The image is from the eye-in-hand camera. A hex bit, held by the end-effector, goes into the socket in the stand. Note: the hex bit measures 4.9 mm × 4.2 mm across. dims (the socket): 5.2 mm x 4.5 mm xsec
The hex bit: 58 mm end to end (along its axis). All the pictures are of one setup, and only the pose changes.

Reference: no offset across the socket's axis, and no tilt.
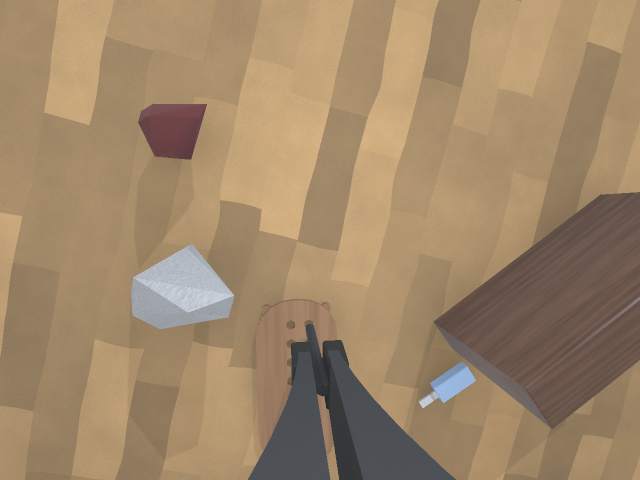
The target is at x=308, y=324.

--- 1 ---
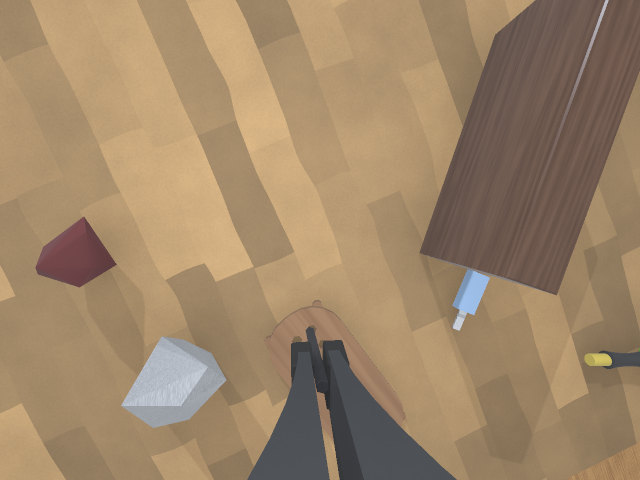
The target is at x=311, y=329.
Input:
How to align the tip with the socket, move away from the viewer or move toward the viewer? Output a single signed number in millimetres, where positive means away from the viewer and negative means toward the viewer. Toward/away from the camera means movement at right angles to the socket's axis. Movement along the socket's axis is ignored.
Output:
0.9
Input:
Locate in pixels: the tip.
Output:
x=310, y=331
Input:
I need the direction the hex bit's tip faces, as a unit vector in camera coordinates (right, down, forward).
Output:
[-0.10, -0.03, 0.99]

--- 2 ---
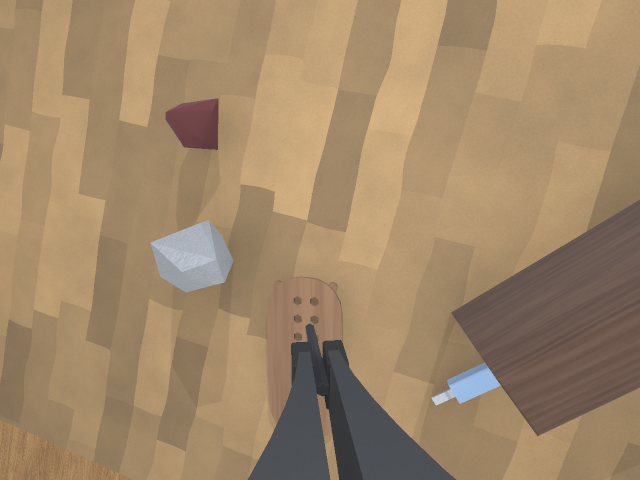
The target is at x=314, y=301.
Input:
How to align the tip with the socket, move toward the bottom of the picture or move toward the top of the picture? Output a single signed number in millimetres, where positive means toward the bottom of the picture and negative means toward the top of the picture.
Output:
-10.2
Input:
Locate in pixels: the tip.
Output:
x=309, y=327
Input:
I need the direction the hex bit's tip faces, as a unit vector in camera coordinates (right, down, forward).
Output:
[-0.11, -0.08, 0.99]

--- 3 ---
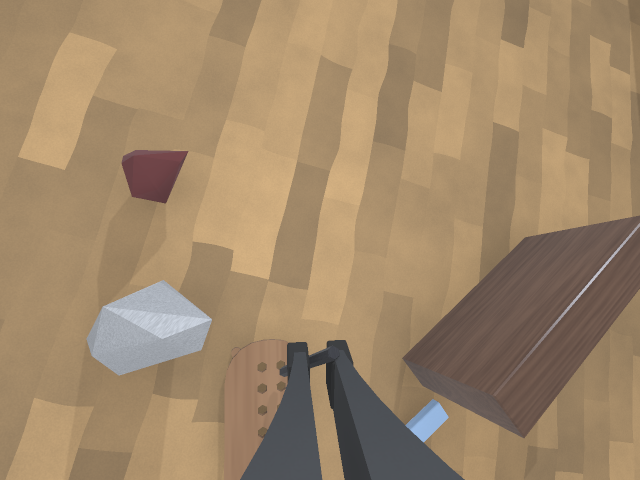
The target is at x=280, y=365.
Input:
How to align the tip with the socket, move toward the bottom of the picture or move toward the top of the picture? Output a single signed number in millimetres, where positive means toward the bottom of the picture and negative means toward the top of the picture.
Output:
-1.3
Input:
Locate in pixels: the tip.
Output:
x=283, y=371
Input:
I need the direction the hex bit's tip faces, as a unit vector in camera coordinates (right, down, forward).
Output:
[-0.39, 0.45, 0.80]

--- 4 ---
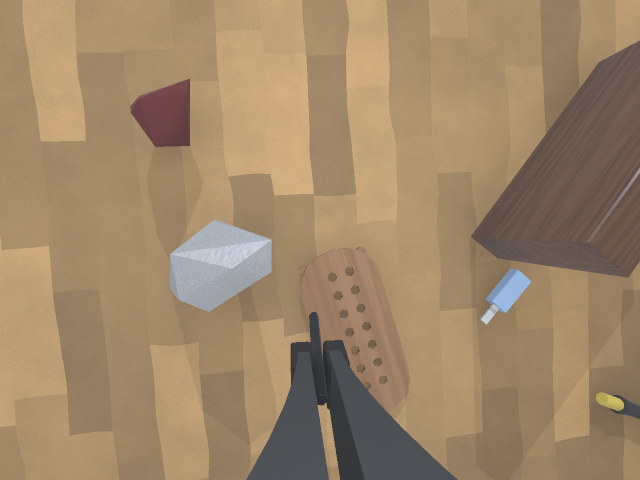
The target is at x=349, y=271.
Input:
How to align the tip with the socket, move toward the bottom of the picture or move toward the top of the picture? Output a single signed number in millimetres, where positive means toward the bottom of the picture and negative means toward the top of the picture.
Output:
-21.6
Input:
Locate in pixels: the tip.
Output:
x=313, y=315
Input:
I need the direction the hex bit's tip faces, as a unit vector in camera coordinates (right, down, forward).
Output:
[-0.06, -0.26, 0.96]

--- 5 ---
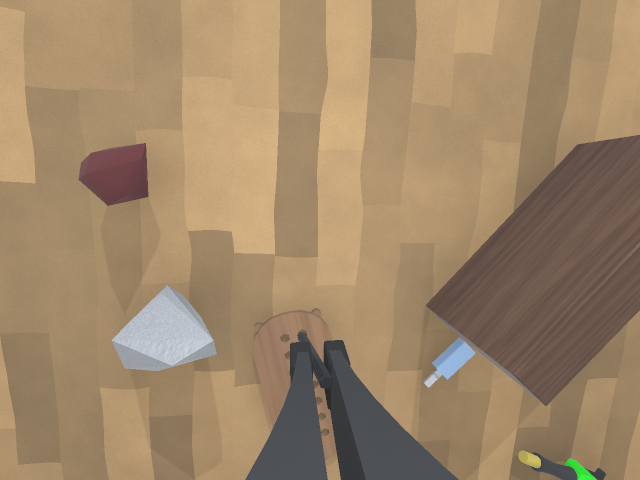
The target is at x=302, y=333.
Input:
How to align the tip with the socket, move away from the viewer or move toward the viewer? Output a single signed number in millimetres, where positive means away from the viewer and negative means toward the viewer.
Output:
2.1
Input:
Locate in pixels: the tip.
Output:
x=301, y=336
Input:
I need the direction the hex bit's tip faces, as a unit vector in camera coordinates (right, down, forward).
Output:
[-0.20, 0.03, 0.98]

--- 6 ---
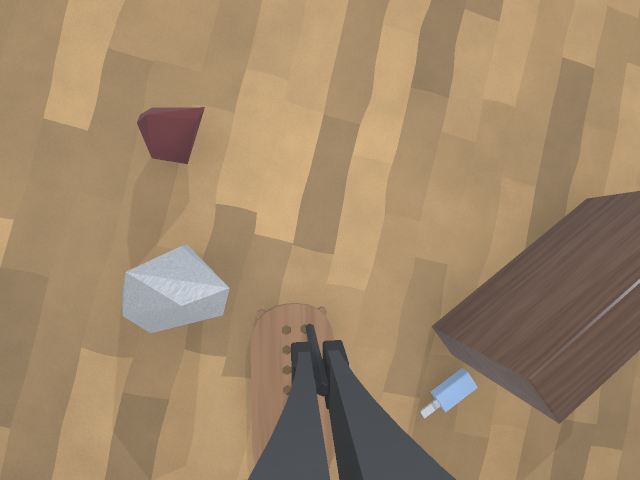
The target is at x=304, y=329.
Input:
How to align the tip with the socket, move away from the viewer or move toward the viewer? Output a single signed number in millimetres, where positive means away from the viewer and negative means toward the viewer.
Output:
0.2
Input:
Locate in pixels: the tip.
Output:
x=309, y=327
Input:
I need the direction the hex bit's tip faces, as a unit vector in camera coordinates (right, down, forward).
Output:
[-0.11, -0.08, 0.99]

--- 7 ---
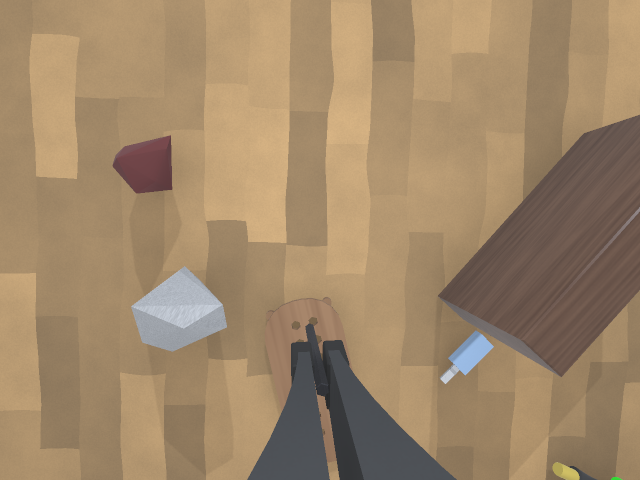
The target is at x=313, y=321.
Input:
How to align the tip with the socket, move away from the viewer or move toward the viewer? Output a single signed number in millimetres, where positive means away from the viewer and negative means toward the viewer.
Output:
-0.4
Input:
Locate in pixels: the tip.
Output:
x=309, y=327
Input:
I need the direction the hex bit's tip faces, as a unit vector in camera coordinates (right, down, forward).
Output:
[-0.11, -0.08, 0.99]
